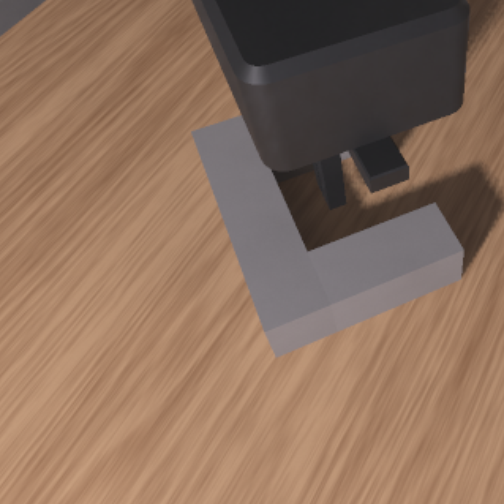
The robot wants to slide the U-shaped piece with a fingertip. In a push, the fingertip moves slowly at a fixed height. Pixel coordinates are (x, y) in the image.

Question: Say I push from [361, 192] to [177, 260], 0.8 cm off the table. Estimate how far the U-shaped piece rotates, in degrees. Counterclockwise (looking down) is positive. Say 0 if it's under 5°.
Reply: 0
